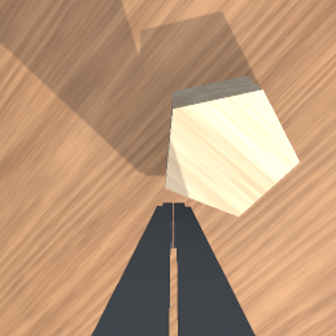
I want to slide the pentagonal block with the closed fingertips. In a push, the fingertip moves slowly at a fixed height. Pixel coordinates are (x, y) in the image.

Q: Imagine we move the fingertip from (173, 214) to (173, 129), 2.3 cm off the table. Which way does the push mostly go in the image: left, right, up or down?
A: up

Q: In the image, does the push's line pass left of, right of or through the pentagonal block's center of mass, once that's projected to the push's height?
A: Left of it

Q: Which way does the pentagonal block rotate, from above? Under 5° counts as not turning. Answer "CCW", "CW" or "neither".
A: CW
